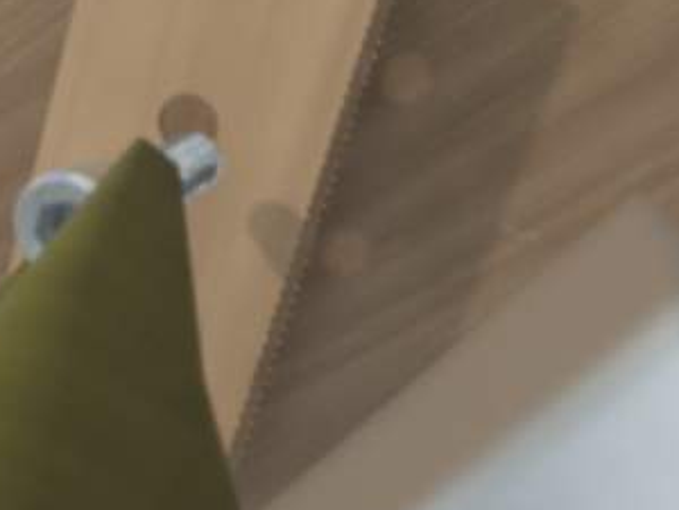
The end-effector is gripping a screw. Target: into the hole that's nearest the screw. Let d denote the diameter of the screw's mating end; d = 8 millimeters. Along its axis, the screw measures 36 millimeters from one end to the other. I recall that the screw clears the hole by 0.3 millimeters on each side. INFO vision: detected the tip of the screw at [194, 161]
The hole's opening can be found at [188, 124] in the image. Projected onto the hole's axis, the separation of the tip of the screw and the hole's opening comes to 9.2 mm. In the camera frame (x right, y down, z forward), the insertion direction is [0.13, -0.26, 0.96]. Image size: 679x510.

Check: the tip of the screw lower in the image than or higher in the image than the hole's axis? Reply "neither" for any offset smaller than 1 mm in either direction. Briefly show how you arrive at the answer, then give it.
Leading end at [194, 161], hole at [188, 124]
Gap along the axis ≈ 9.2 mm
Pushed straight in, it lands at [214, 147]
Its miss has a component of 22.8 px toward the bottom of the picture
Scale that way ≈ 7.05 px/mm
Offset = 22.8 / 7.05 = 3.2 mm
Answer: lower

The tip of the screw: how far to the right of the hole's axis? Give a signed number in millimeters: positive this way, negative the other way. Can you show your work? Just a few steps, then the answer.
Leading end at [194, 161], hole at [188, 124]
Gap along the axis ≈ 9.2 mm
Pushed straight in, it lands at [214, 147]
Its miss has a component of 24.8 px to the right
Scale that way ≈ 6.93 px/mm
Offset = 24.8 / 6.93 = 3.6 mm
Answer: 3.6

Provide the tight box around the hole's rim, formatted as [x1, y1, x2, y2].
[158, 93, 218, 154]

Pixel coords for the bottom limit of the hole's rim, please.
[189, 154]

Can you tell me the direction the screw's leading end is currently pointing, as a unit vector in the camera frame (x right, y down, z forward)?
[0.21, -0.26, 0.94]

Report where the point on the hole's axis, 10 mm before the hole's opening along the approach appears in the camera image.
[165, 137]
